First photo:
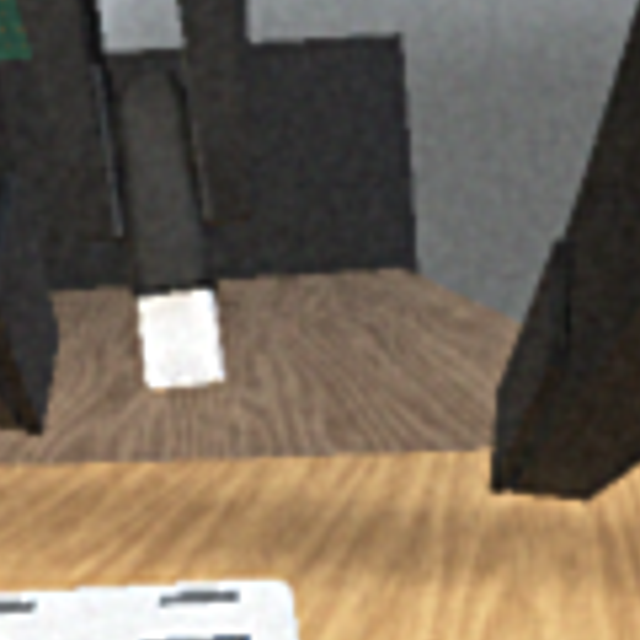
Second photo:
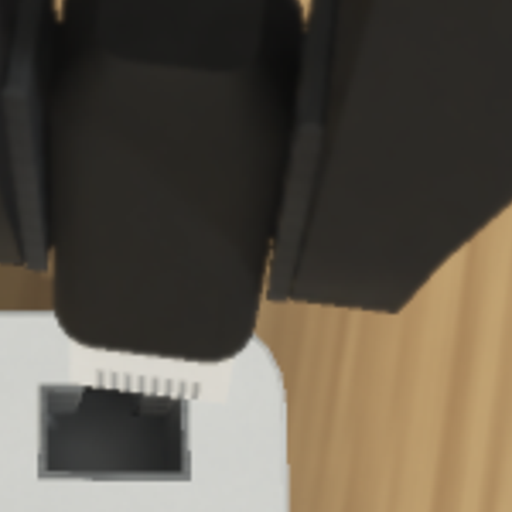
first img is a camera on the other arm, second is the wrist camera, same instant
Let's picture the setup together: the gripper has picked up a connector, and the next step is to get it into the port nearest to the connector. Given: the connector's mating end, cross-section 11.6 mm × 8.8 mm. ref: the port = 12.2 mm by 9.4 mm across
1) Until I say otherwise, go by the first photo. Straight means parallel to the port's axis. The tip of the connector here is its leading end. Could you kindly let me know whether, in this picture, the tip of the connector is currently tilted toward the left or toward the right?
The tip is tilted toward the right.
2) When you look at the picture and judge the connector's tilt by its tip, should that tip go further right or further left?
The tip should go further left.
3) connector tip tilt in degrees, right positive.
3
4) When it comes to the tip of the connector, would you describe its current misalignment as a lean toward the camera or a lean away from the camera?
Toward
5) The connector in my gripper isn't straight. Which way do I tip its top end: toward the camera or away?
Toward the camera.
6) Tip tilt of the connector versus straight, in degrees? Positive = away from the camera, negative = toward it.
-11°
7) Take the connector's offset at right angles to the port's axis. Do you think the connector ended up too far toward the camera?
No
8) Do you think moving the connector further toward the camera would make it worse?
No
